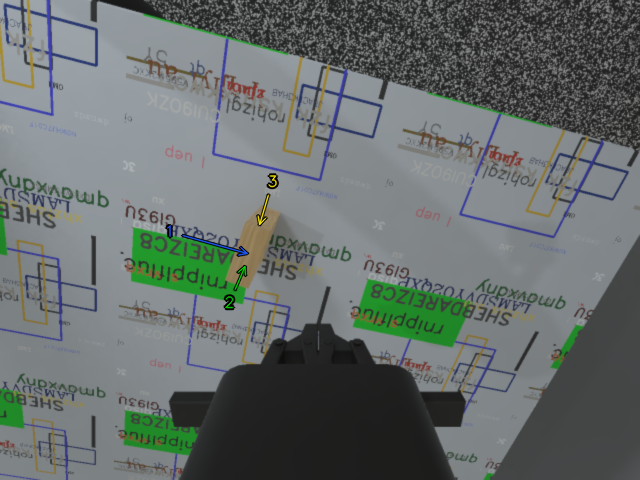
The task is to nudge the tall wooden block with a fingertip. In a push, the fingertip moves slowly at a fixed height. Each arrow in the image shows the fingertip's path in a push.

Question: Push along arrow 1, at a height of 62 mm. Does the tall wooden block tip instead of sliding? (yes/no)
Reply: yes
